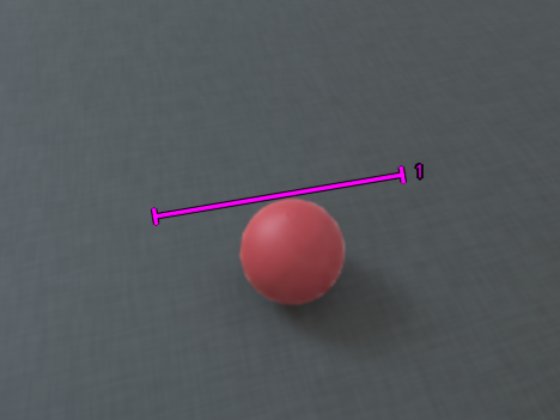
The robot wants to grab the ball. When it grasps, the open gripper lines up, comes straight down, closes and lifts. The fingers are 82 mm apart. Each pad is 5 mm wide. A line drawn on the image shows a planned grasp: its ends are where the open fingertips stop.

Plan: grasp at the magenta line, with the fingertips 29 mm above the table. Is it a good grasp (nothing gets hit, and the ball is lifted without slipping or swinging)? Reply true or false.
false
